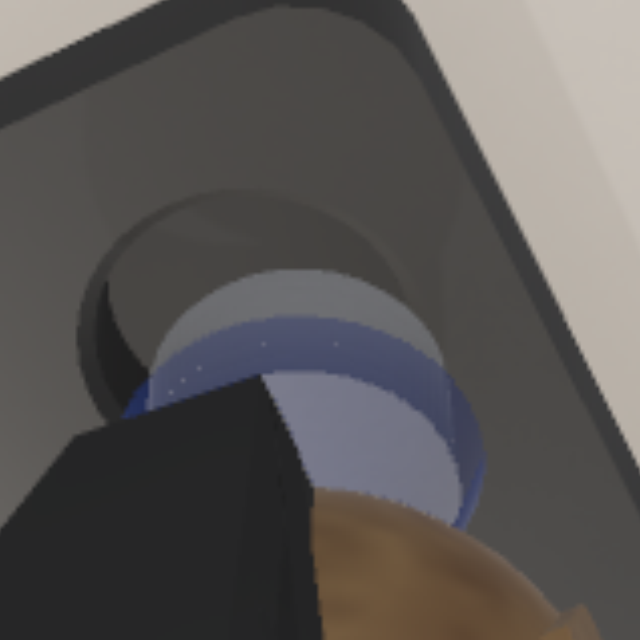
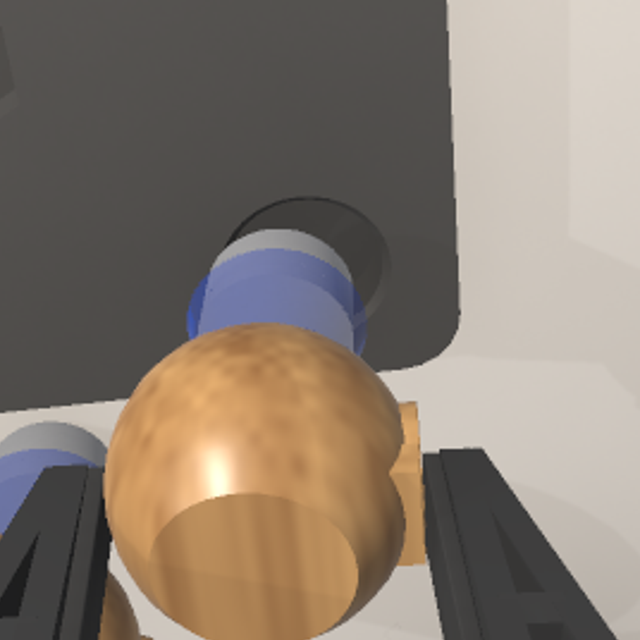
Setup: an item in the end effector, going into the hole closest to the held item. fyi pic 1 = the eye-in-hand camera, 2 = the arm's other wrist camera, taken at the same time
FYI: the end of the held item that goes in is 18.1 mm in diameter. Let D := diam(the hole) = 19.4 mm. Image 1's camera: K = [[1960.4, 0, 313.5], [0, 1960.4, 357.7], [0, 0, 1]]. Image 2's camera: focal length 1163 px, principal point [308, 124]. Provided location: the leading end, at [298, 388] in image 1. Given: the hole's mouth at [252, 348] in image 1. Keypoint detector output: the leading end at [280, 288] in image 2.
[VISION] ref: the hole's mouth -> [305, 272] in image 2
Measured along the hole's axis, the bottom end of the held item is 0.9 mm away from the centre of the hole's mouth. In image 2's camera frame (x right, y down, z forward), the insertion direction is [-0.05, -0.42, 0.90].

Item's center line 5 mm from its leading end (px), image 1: [299, 438]
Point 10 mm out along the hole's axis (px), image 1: [244, 436]
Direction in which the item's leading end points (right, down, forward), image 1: [-0.01, -0.57, 0.82]
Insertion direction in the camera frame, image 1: [0.02, -0.50, 0.87]
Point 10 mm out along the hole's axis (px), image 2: [310, 318]
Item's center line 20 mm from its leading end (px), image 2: [270, 389]
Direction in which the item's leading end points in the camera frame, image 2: [0.03, -0.42, 0.91]
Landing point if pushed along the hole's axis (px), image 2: [280, 284]
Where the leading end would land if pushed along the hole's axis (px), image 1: [299, 381]
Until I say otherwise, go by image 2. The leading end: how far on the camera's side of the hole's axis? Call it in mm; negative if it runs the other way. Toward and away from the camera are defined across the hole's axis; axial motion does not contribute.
-2
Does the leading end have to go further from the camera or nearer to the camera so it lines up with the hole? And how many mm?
2 mm nearer
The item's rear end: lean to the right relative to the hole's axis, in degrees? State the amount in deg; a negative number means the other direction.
-5
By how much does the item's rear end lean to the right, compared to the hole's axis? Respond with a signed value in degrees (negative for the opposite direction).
-5
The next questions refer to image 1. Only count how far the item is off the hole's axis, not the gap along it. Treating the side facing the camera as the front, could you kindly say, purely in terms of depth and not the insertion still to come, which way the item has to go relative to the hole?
Toward the front
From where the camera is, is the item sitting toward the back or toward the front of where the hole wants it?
back
